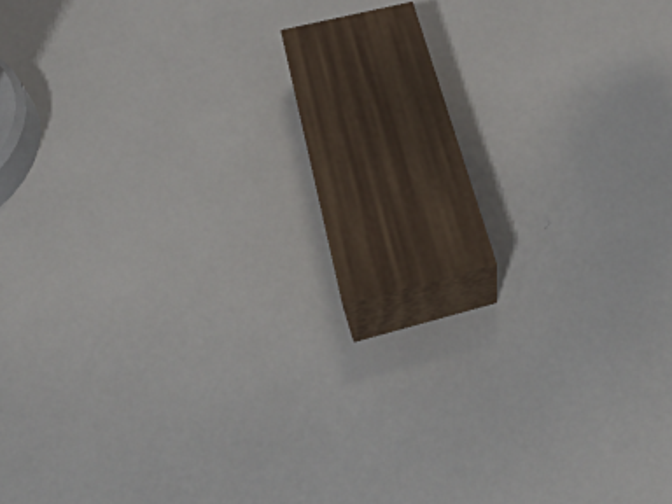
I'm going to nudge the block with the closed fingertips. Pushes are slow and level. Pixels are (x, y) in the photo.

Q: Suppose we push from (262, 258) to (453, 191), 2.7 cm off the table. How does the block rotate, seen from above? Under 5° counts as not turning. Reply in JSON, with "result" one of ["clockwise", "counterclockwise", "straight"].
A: {"result": "counterclockwise"}
